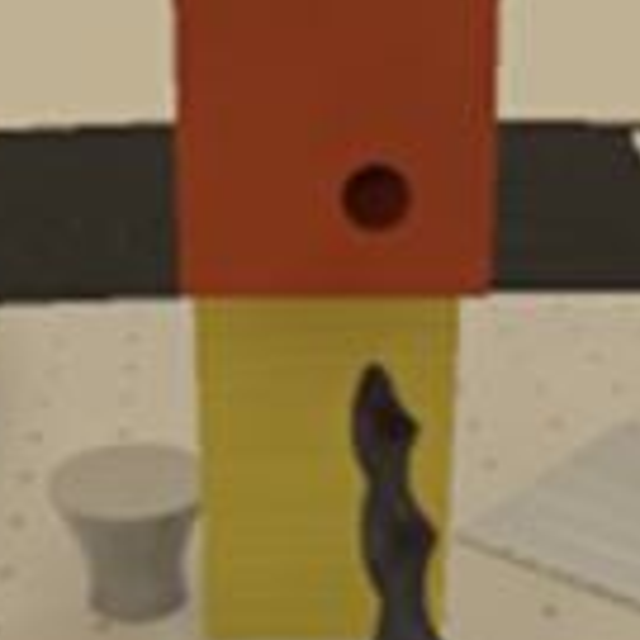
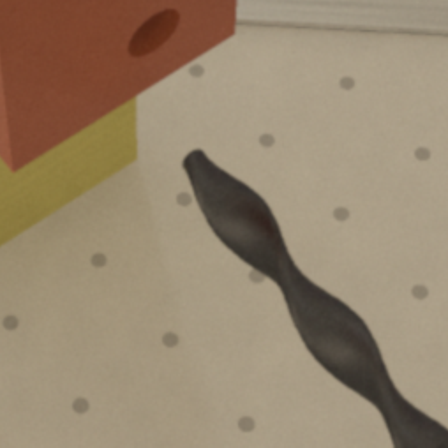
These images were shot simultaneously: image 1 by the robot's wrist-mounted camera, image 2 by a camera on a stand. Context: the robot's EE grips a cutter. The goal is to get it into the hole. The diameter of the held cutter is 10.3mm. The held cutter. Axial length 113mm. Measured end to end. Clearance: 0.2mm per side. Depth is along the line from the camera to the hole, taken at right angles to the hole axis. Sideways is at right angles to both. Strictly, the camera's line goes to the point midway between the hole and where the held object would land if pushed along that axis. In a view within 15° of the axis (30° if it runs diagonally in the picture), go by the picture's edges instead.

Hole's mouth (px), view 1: (376, 198)
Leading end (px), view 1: (380, 390)
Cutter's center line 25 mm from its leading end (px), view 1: (393, 484)
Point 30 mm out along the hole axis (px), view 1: (393, 259)
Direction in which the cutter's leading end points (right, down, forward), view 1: [0.01, -0.60, 0.80]
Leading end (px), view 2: (193, 160)
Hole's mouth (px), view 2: (153, 33)
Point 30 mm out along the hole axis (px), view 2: (270, 159)
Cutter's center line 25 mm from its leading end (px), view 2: (284, 272)
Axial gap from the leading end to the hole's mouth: 10.7 mm
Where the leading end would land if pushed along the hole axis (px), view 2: (155, 117)
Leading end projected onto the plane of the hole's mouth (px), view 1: (375, 363)
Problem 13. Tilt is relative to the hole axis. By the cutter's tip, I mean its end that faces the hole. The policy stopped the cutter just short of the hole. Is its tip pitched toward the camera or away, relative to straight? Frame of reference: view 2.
Its tip is pitched toward the camera.
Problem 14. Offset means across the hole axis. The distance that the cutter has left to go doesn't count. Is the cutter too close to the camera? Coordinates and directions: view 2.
No.
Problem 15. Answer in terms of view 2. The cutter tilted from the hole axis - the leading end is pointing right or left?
Right
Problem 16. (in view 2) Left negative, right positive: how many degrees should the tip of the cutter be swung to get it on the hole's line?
-3°
